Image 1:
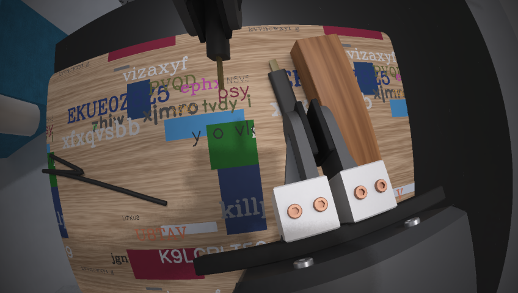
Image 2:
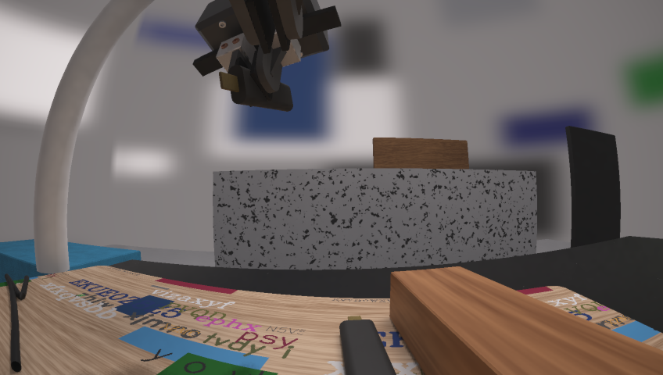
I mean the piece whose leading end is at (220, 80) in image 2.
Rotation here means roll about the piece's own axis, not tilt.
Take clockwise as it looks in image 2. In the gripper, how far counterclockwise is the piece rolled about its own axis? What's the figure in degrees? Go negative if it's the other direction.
-3
